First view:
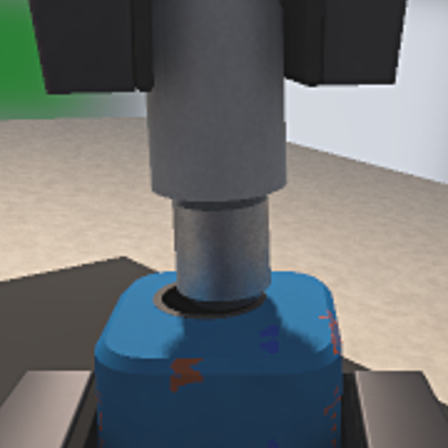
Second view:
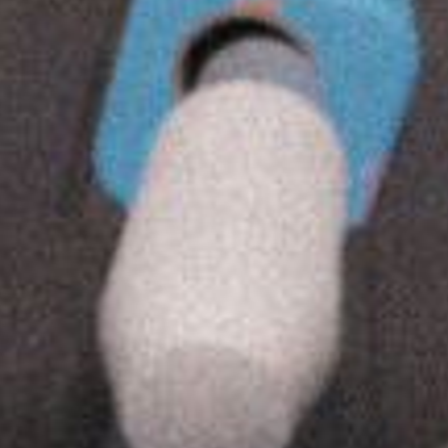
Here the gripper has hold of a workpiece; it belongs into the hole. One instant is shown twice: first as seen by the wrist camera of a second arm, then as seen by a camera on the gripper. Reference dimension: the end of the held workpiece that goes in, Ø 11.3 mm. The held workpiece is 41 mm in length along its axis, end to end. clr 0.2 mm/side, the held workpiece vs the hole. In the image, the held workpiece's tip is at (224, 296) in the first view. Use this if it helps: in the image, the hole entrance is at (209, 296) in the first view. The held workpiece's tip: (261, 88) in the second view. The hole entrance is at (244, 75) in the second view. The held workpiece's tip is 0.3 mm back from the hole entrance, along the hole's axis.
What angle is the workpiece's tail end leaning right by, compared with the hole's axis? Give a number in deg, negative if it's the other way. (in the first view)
-2
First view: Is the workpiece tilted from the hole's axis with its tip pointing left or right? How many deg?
right, 2 degrees
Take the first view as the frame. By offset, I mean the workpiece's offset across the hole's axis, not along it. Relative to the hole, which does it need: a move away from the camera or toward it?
away
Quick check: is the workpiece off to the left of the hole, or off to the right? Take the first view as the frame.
It's off to the right.
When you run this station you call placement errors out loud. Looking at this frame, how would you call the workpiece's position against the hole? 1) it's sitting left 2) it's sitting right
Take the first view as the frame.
2
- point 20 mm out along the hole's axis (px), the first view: (207, 134)
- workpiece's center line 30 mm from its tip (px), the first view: (213, 46)
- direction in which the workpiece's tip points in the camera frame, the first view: [0.03, 0.98, 0.19]
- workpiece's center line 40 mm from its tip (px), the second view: (207, 404)
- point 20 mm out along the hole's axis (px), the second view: (226, 201)
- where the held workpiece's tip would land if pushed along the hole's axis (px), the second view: (261, 87)
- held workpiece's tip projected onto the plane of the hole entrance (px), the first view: (224, 298)
